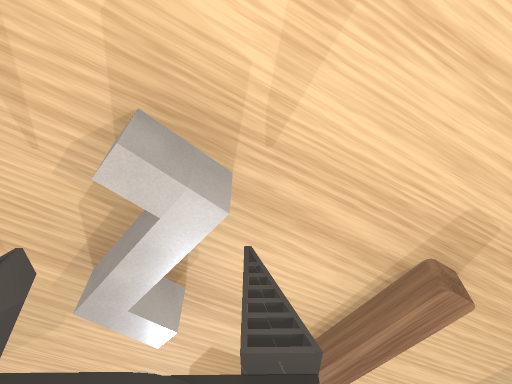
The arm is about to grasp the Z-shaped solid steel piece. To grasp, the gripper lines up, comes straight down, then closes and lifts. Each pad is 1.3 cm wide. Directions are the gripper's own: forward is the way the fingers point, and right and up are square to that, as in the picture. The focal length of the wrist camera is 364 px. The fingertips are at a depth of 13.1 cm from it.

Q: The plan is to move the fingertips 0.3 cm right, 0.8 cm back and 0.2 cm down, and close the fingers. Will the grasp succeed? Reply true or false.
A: false

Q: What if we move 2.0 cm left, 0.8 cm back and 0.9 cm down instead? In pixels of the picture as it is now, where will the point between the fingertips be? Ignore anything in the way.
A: [80, 296]

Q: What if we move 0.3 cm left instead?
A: [128, 260]

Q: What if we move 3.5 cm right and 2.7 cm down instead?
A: [237, 306]

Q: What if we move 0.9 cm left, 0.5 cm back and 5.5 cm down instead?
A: [139, 354]

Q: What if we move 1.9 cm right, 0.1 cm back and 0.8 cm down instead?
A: [192, 277]

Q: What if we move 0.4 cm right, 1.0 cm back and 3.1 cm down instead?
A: [156, 335]
